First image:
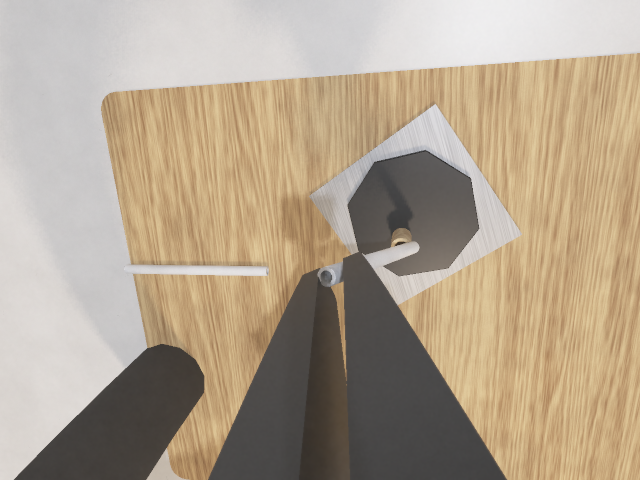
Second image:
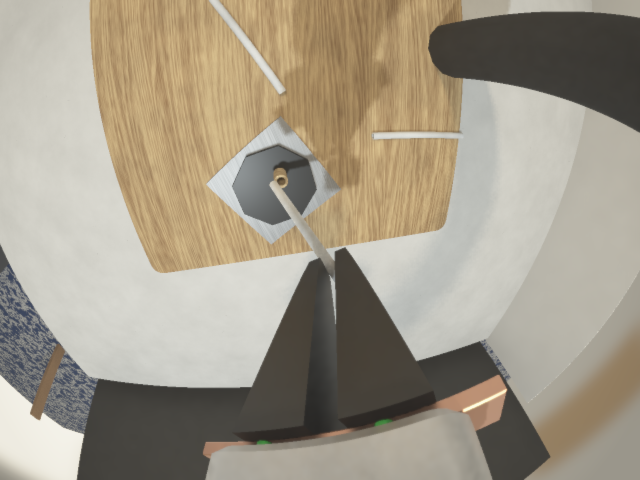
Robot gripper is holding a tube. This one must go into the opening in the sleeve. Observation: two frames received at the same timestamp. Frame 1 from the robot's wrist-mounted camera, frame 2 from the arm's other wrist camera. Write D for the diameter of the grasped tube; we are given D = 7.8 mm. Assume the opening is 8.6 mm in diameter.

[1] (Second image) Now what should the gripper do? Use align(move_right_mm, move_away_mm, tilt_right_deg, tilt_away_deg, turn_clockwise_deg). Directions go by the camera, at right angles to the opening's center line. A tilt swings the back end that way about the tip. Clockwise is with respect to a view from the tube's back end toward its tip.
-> align(7.5, -0.8, -16, -13, 0)
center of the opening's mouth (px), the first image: (401, 247)
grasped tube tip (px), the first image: (413, 247)
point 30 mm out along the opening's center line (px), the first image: (400, 264)
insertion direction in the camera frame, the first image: [0.19, -0.29, 0.94]
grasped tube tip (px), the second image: (273, 184)
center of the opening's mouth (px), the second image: (281, 181)
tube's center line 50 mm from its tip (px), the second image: (294, 214)
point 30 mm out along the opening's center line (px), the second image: (283, 193)
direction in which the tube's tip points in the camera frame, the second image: [-0.46, -0.63, 0.63]
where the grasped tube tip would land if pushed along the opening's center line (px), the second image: (273, 183)
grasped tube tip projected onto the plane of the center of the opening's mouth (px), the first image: (413, 246)
